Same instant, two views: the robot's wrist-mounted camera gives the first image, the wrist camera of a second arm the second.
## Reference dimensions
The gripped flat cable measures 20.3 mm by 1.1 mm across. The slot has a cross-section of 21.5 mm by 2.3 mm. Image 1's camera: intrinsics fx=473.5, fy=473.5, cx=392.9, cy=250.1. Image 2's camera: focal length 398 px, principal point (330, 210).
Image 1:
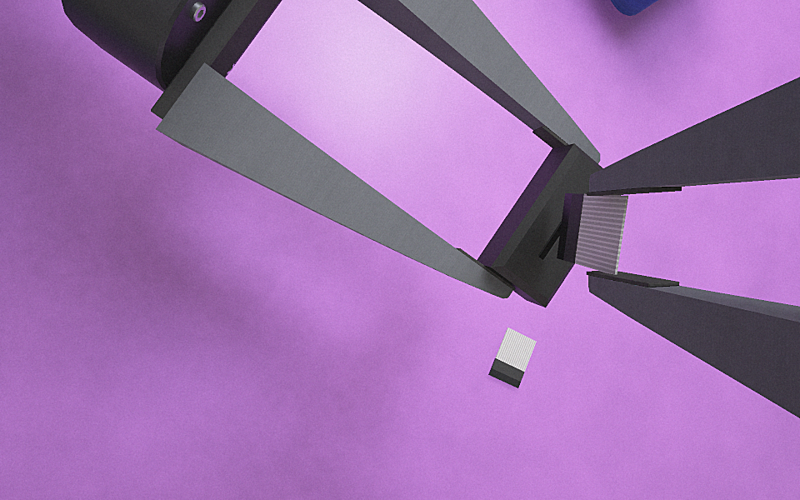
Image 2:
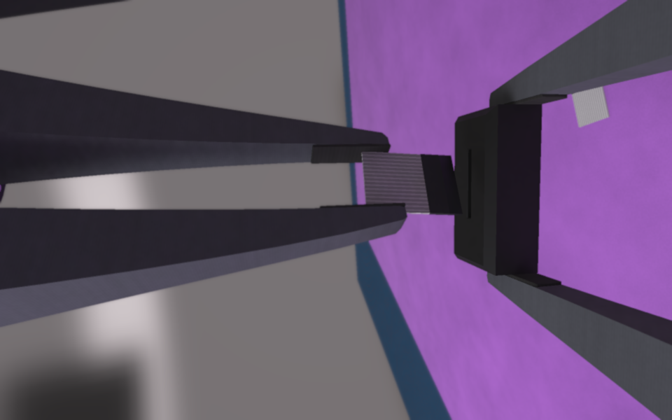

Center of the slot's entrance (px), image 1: (559, 230)

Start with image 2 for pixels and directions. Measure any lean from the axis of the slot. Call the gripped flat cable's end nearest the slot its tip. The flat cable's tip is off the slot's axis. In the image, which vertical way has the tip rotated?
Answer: Down

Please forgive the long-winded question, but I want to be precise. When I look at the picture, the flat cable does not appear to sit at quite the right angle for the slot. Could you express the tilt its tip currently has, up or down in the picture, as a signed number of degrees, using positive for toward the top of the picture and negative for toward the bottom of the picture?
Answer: -4°
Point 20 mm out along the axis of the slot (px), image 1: (598, 233)

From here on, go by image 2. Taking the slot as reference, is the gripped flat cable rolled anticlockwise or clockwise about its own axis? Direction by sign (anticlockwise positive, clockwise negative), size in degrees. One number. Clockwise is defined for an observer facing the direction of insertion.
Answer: 31

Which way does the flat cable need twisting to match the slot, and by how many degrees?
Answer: Clockwise, 31°
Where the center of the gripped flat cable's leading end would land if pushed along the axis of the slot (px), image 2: (473, 184)
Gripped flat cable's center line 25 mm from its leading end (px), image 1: (612, 234)

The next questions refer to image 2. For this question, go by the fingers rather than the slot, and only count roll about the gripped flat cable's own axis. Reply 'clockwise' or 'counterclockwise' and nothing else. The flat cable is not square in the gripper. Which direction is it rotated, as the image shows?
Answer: clockwise
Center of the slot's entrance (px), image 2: (469, 183)
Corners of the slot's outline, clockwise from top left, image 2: (467, 149), (471, 149), (470, 218), (466, 217)
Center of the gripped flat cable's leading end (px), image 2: (455, 184)
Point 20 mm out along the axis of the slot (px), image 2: (407, 185)
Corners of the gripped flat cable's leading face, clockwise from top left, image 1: (565, 193), (568, 193), (559, 258), (556, 258)
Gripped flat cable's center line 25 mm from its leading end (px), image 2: (376, 181)
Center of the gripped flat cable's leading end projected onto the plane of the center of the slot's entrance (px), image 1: (552, 225)
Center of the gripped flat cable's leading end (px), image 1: (562, 226)

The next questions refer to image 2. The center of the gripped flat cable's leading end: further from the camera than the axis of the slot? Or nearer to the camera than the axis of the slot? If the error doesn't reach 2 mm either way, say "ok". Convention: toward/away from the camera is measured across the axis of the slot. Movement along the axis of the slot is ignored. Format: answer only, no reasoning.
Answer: Nearer

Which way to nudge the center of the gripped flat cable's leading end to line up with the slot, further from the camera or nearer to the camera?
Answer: Further

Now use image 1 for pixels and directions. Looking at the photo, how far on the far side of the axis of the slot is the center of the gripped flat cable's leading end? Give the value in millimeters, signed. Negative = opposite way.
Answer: -2.6

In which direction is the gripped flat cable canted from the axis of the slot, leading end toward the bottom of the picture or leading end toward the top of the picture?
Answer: Up

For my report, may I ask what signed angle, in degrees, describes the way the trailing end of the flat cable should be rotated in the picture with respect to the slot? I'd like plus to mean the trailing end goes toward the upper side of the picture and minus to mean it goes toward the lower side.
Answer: +3°

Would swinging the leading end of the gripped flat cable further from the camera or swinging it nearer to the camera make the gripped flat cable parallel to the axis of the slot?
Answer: Nearer

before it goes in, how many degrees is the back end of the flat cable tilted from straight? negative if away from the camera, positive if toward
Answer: +2°
